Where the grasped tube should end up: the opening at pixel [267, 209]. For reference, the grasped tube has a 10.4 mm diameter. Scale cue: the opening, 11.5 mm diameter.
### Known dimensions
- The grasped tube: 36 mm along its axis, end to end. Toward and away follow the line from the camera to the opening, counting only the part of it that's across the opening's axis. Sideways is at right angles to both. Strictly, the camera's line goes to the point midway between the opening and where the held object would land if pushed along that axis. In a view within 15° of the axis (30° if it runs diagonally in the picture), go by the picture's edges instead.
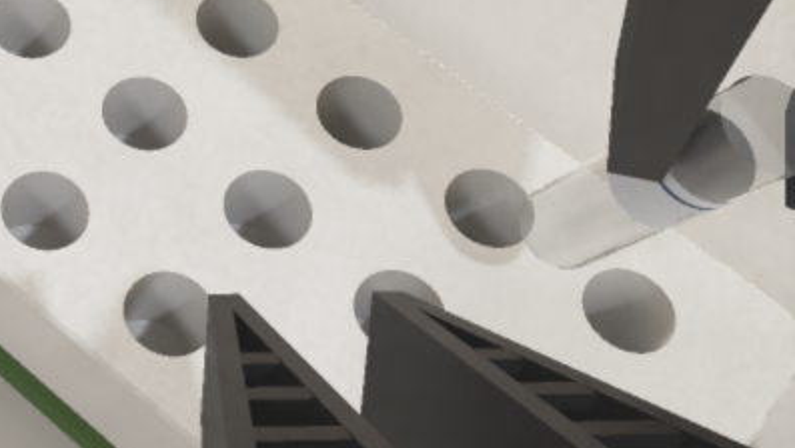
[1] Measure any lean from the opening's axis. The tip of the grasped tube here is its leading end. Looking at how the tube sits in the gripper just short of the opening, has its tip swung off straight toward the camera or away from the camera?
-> Its tip has swung 2° away from the camera.

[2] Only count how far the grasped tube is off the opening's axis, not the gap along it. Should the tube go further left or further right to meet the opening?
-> left

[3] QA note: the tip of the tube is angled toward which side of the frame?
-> Left

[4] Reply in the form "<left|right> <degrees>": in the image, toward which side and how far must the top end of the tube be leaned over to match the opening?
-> left 12
